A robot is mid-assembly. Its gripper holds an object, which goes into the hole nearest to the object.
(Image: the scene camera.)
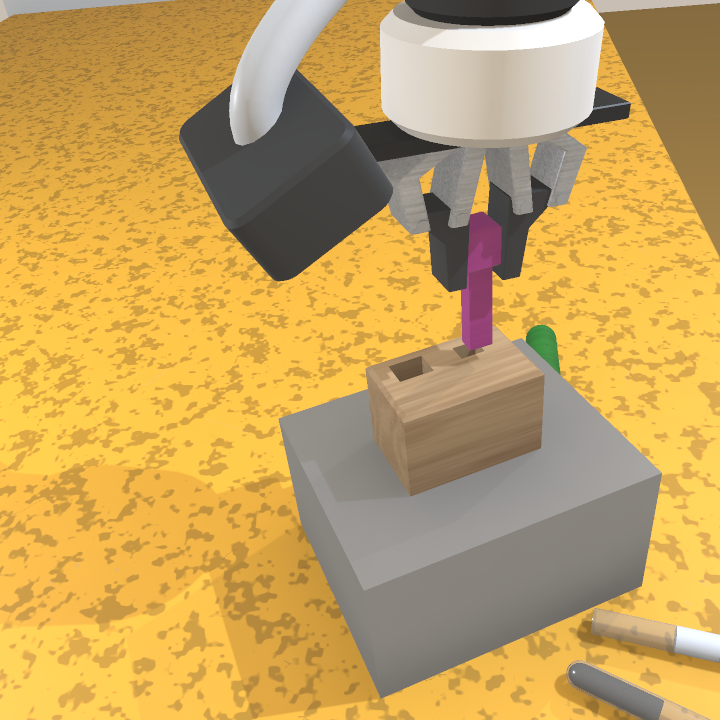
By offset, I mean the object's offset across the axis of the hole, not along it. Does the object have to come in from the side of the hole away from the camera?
No
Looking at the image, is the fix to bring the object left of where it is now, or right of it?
The fix is to bring it left.
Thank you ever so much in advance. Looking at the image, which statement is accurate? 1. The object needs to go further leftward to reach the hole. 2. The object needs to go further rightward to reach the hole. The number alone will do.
1
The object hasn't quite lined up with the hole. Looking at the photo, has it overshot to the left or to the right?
It has overshot to the right.
